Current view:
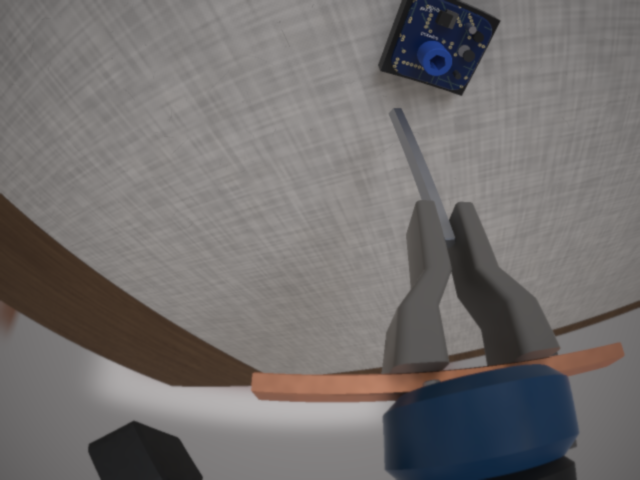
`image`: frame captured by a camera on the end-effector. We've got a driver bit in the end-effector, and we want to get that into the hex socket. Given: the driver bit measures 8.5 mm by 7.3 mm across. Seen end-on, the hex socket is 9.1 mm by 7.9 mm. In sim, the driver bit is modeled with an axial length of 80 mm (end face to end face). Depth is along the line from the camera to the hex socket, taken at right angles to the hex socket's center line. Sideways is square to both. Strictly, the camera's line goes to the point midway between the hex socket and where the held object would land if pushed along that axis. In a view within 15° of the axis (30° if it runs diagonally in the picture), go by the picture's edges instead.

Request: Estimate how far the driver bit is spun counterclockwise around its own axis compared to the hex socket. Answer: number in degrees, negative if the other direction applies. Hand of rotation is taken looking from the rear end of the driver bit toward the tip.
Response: 13
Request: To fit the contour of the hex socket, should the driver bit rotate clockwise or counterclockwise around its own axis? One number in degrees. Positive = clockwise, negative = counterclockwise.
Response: 13
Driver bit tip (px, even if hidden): (395, 113)
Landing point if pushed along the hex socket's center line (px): (394, 107)
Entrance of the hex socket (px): (437, 62)
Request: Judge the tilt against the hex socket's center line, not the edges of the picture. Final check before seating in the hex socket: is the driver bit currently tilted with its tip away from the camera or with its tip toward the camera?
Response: It is tilted with its tip 6° toward the camera.
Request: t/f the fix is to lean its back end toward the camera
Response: true
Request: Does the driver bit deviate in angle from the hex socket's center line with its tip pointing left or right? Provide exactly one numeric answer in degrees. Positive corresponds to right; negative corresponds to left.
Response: -2
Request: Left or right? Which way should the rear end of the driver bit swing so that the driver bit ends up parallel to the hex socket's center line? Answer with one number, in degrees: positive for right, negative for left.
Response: -2
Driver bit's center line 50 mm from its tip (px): (425, 184)
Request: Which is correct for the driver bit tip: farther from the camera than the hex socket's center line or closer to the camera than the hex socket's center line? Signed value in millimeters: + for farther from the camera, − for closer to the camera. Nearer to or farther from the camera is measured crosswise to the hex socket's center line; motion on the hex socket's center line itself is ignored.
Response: 13.7
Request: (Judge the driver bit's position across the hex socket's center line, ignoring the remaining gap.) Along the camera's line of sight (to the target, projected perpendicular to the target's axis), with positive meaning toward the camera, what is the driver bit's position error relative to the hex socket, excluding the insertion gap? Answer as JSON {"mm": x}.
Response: {"mm": -13.7}
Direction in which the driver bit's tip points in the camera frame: [-0.10, -0.84, 0.54]
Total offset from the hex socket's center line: 34.0 mm
